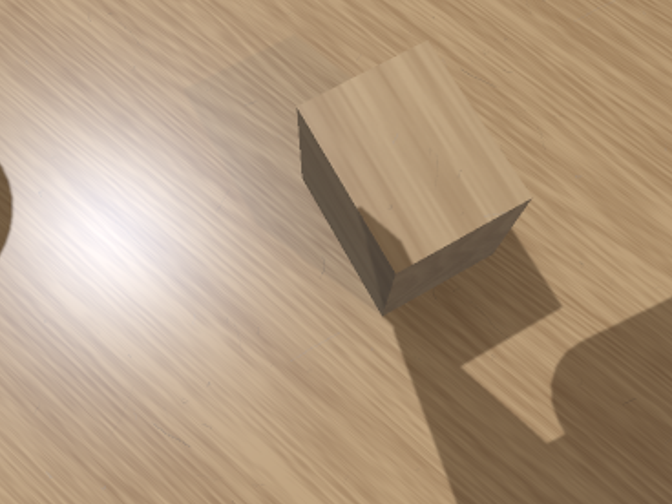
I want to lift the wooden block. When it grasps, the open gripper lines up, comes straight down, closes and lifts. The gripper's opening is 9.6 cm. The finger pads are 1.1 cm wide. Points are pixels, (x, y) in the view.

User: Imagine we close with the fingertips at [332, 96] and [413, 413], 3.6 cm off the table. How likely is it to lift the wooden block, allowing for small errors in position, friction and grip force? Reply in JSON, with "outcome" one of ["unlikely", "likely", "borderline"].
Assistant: {"outcome": "borderline"}
